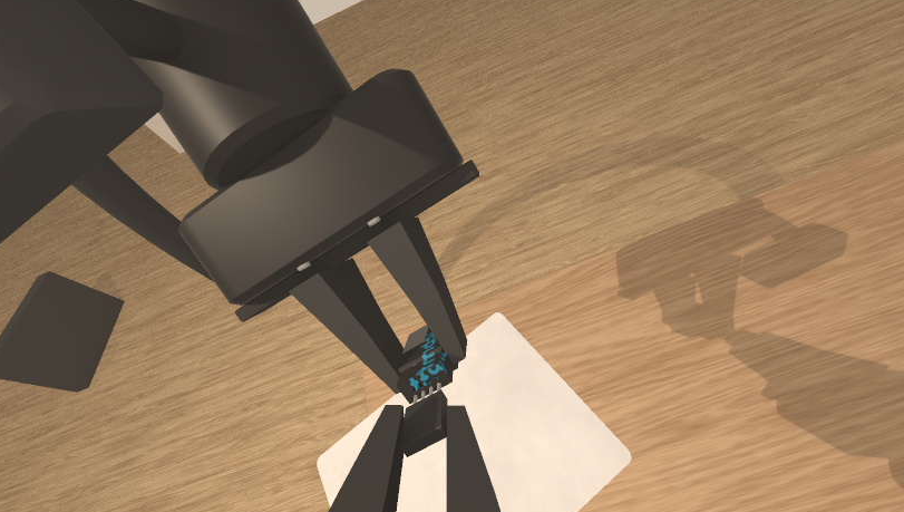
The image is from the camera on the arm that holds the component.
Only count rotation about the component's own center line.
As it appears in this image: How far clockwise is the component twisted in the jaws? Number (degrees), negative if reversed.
-30.0
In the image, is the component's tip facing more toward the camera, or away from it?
Away
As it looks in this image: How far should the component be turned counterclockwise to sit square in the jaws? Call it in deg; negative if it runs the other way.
-30.0
